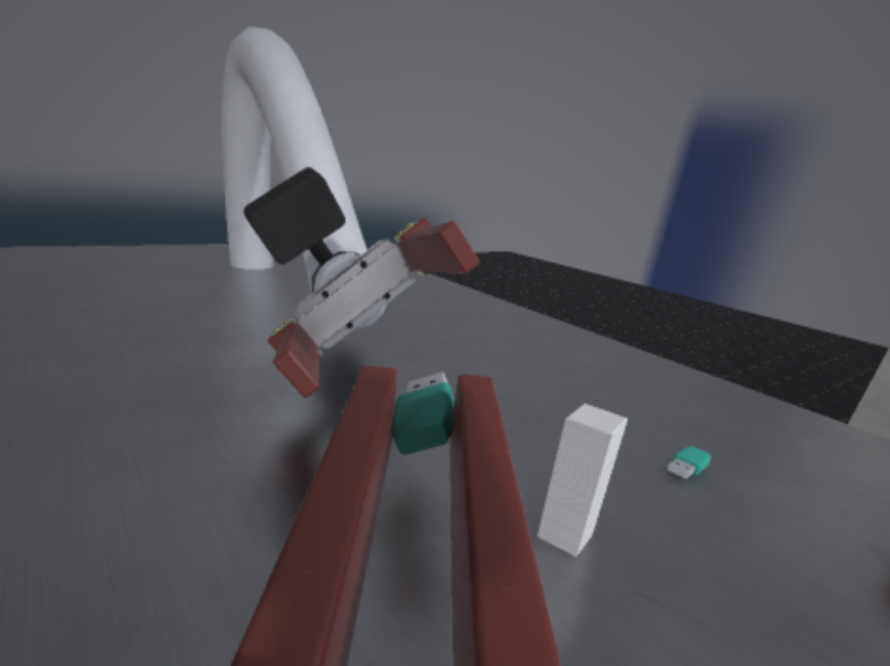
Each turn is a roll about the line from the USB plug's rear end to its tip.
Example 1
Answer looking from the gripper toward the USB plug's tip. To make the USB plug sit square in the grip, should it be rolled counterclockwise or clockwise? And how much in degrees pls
clockwise, 24°
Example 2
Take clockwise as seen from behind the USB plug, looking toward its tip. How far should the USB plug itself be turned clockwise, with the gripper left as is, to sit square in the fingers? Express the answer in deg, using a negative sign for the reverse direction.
24
